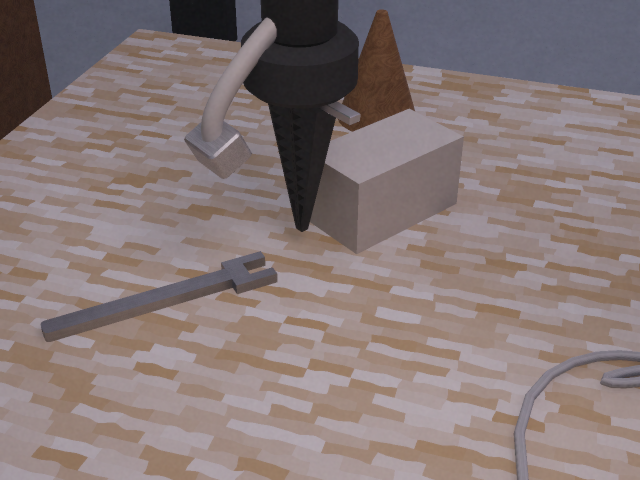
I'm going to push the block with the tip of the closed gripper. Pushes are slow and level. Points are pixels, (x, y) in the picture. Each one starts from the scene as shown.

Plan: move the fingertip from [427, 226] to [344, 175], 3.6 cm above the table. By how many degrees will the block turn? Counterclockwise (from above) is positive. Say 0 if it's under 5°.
-43

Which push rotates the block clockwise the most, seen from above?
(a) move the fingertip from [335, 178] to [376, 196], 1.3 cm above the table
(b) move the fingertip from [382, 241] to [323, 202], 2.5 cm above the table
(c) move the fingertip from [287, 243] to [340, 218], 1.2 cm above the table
(b)

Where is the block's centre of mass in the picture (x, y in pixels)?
[384, 178]

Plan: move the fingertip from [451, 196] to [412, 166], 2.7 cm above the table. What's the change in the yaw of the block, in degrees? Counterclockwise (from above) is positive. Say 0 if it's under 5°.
37

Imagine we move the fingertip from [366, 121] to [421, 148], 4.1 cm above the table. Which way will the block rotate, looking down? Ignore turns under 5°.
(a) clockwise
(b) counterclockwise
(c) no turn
a
